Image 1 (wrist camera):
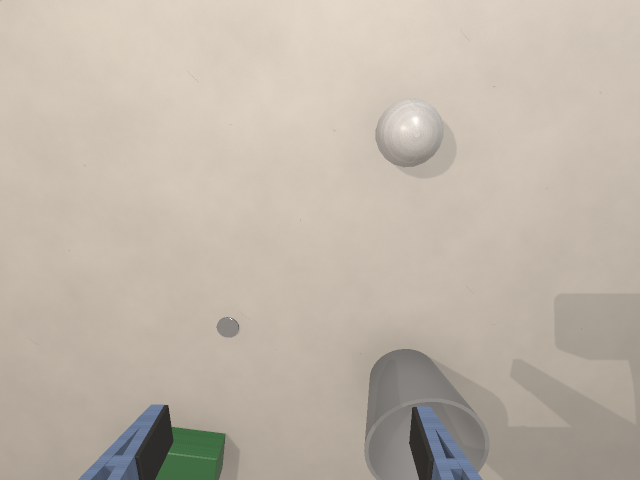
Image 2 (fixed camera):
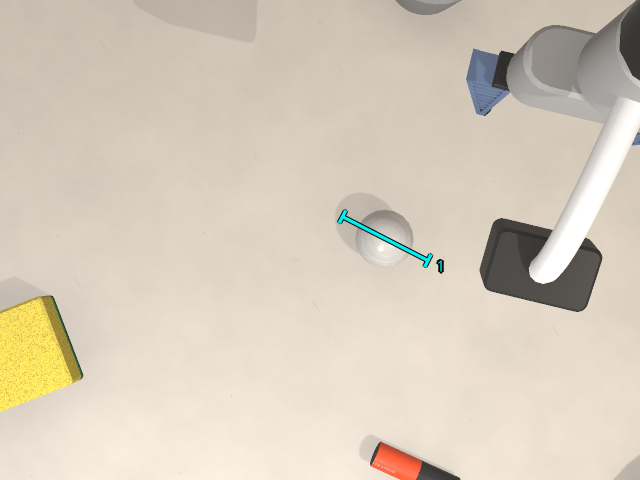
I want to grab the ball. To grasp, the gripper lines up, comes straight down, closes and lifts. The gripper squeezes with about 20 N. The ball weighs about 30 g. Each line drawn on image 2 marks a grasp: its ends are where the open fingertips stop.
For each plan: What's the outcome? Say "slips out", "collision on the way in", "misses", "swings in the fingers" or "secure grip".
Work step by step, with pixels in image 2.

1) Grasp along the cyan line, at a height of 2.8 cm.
Open fingertips: [342, 216] and [427, 260]
Way in: clear.
The fingers overlap it by 1.8 cm from their tips.
Width at the pads: 4.3 cm
Once gripped, the pads press on it about 10° from head-on.
Weight: about 30 g
Center of mass: [384, 238], 0.1 cm horizontally from the middle of where it's gripped
The pads can hold that.
Answer: secure grip
